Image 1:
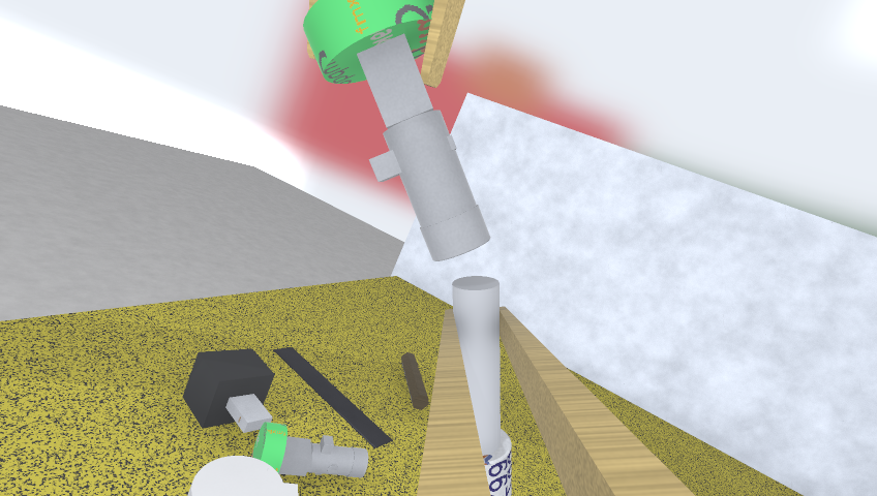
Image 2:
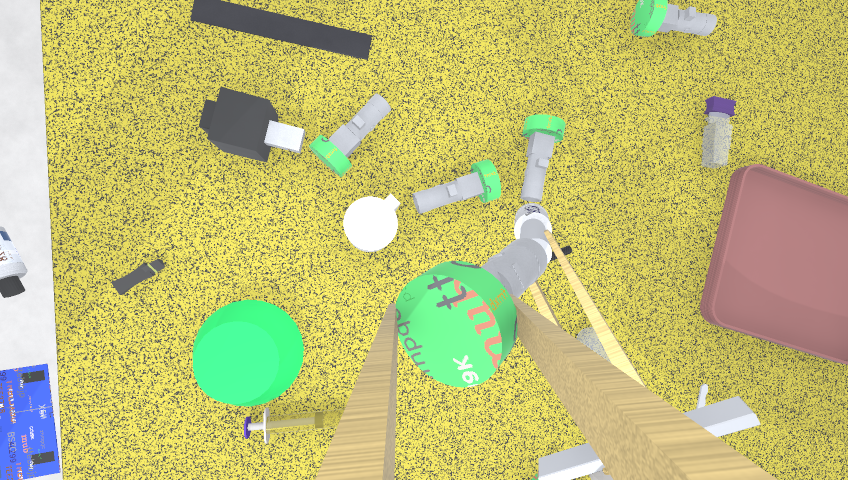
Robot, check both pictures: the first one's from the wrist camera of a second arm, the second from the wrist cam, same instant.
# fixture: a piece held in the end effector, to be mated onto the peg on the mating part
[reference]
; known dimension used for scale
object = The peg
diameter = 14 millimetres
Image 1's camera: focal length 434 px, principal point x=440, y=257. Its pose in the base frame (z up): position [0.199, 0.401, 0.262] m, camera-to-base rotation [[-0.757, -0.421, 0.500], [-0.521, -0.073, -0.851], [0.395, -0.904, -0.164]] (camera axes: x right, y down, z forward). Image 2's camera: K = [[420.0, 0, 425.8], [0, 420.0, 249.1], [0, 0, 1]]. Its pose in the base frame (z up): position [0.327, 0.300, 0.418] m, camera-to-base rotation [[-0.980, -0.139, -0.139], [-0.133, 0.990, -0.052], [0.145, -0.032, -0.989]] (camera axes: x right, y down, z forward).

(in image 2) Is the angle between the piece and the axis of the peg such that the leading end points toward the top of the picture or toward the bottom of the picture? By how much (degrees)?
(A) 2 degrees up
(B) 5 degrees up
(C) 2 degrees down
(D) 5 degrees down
B
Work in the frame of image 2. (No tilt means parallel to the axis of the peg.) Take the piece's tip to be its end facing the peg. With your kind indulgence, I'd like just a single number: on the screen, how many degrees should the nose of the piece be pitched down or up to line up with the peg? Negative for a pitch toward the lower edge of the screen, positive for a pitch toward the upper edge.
-5°
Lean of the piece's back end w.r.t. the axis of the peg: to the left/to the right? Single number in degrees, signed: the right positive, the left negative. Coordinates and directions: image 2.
-19
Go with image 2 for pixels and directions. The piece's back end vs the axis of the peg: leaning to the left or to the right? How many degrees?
left, 19 degrees
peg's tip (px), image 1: x=475, y=282
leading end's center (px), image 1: x=461, y=249
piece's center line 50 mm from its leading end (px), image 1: x=396, y=85
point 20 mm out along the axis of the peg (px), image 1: x=474, y=216
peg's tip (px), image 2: x=535, y=253
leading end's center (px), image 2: x=526, y=258
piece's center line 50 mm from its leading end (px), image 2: x=475, y=303
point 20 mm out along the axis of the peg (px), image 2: x=537, y=265
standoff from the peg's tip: 10 mm
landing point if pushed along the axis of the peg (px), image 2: x=526, y=253
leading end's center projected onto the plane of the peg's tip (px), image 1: x=462, y=281
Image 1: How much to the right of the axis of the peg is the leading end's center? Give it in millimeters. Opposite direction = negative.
-4
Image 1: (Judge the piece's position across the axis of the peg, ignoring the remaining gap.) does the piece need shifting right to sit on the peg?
yes
